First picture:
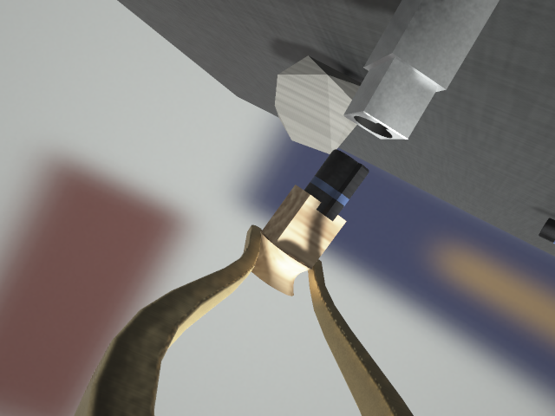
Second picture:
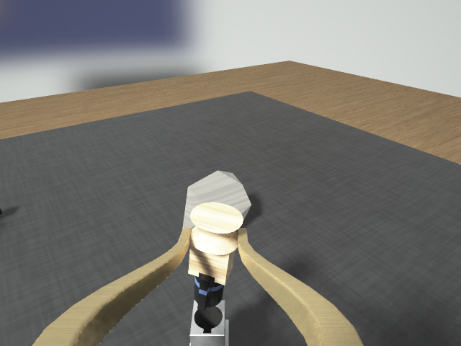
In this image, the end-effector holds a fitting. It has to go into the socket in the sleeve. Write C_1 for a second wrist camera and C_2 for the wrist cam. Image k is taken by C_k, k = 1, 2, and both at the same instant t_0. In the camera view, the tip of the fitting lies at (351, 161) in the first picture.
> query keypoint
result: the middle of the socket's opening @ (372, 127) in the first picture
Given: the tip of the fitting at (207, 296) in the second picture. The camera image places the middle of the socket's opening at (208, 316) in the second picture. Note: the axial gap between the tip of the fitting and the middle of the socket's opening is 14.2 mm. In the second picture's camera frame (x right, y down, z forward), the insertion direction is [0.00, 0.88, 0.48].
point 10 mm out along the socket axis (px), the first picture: (358, 151)
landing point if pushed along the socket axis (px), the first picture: (370, 127)

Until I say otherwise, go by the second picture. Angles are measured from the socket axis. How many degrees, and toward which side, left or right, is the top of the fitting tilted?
6 degrees, right
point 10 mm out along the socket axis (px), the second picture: (207, 304)
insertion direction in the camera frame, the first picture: [0.49, -0.87, -0.08]
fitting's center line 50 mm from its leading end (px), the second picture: (216, 221)
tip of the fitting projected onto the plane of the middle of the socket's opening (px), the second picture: (208, 313)

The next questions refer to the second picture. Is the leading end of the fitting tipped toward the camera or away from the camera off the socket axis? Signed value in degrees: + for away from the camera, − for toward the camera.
1
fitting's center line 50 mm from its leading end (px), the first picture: (271, 269)

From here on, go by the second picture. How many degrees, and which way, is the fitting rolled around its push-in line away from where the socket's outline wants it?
17° clockwise.

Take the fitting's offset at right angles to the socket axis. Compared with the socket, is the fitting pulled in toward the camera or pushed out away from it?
Pushed out

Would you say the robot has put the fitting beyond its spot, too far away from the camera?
Yes

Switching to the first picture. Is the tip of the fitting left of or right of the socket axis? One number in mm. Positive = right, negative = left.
-0.7

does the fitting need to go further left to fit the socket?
no

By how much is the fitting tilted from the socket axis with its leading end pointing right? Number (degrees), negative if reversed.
6

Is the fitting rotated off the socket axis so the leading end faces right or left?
right
